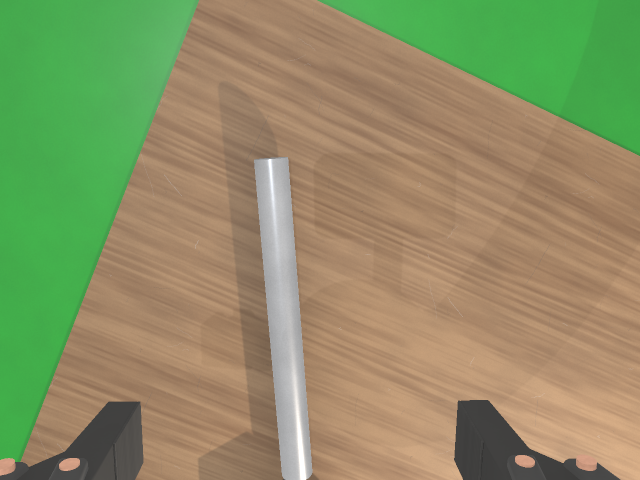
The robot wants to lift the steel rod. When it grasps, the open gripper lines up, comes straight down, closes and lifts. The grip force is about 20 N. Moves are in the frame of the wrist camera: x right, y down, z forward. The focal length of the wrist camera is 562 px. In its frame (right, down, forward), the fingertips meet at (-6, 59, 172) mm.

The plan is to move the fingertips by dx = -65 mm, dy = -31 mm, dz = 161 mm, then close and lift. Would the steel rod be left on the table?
Yes.
